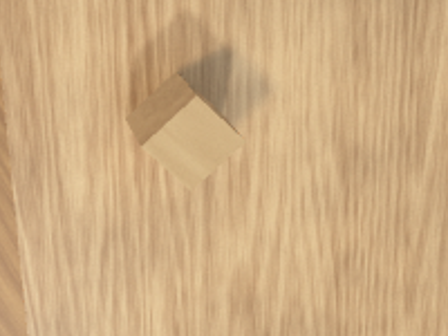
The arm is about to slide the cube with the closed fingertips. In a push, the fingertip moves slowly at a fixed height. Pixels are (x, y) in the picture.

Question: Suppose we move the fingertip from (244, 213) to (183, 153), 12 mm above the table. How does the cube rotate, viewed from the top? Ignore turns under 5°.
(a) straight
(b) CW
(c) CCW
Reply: b
